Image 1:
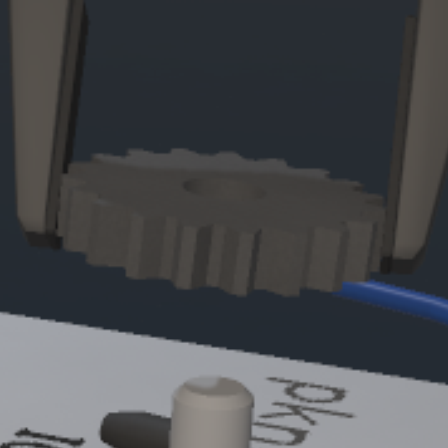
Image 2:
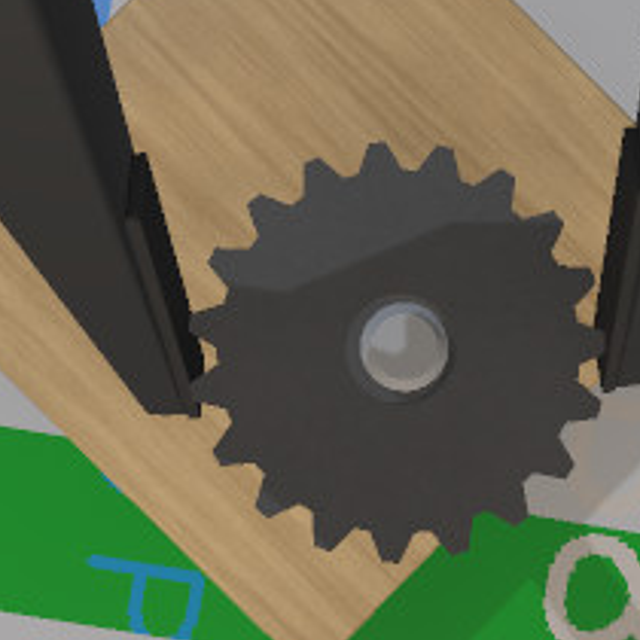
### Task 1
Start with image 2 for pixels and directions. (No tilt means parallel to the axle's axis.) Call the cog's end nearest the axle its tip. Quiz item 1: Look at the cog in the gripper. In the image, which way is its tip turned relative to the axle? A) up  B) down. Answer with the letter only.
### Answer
B

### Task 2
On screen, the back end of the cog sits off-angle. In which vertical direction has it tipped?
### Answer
Up

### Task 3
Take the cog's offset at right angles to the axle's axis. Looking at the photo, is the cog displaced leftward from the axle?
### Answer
Yes

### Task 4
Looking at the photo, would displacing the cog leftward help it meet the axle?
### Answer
No

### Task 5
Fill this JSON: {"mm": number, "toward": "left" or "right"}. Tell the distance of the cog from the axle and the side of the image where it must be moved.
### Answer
{"mm": 1.0, "toward": "right"}

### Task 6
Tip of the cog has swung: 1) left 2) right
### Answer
1
